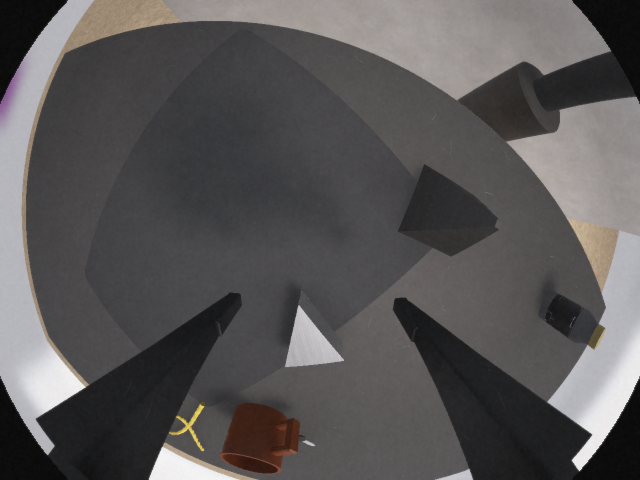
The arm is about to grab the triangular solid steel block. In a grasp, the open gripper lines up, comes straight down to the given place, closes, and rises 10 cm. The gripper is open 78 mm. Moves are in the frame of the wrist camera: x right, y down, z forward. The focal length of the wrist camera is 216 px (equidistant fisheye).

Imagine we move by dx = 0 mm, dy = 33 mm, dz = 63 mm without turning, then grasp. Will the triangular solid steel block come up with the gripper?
Yes
